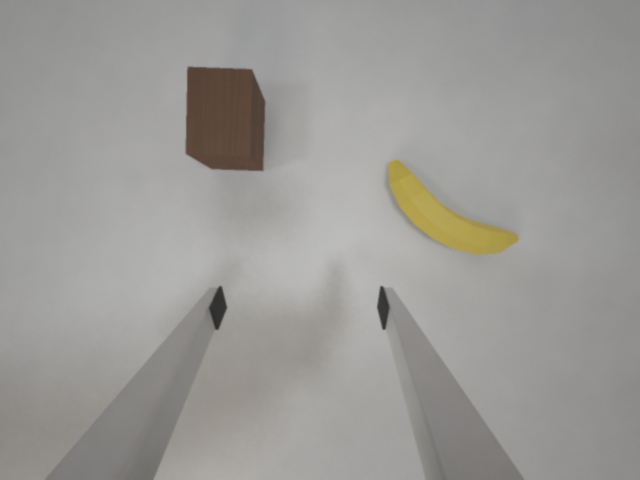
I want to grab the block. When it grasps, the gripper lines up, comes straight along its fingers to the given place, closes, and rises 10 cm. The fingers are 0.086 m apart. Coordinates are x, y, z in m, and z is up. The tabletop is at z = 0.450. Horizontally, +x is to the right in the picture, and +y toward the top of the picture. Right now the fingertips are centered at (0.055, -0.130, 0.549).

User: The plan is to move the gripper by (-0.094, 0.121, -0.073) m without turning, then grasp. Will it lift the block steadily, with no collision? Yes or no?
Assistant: No

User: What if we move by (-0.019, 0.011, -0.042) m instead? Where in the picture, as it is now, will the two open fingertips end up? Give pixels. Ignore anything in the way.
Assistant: (219, 267) and (339, 267)

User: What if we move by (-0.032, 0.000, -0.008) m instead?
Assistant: (175, 293) and (321, 293)

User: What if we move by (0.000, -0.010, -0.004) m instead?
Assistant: (227, 313) and (376, 312)

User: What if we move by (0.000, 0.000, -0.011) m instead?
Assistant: (231, 292) and (374, 292)

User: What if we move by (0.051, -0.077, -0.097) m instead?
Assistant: (317, 353) and (409, 353)

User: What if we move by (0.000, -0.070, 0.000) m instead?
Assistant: (226, 418) and (377, 418)

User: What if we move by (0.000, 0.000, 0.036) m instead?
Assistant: (195, 316) and (396, 316)

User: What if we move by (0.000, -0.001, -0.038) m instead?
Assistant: (244, 285) and (366, 285)
